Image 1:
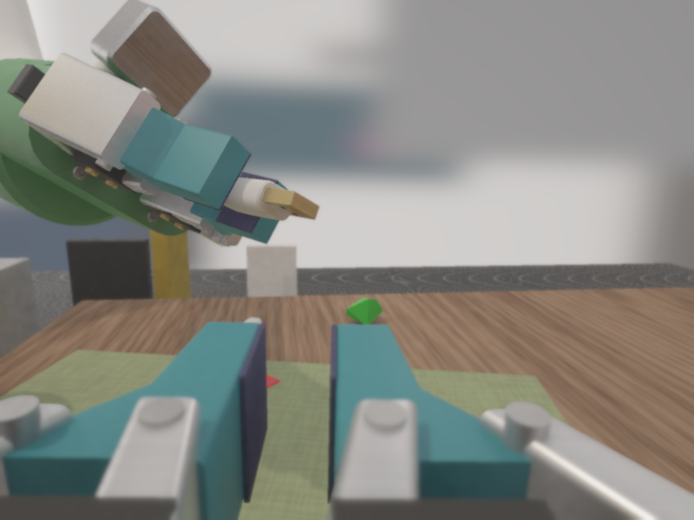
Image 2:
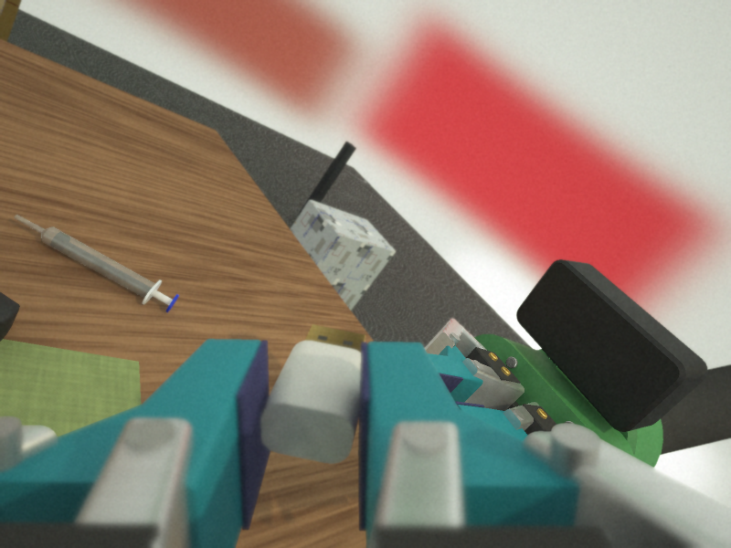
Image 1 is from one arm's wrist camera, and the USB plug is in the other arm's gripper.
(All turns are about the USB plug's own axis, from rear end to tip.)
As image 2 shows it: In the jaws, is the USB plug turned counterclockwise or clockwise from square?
Clockwise

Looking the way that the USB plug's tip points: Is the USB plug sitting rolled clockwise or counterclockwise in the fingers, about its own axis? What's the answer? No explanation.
Clockwise
